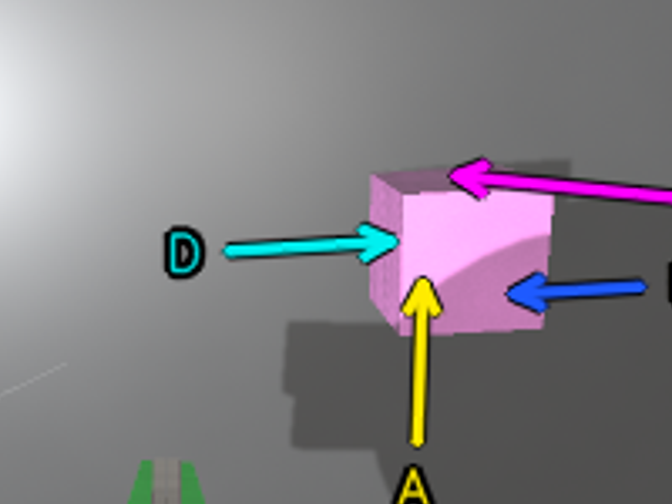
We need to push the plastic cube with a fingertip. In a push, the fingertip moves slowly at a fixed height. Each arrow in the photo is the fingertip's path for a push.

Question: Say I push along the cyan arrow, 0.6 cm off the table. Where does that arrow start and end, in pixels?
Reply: From [229, 251] to [390, 241]

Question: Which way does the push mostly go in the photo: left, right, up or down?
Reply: right

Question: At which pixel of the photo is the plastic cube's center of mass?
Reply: [452, 246]

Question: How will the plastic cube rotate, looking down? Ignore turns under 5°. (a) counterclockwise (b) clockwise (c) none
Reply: c
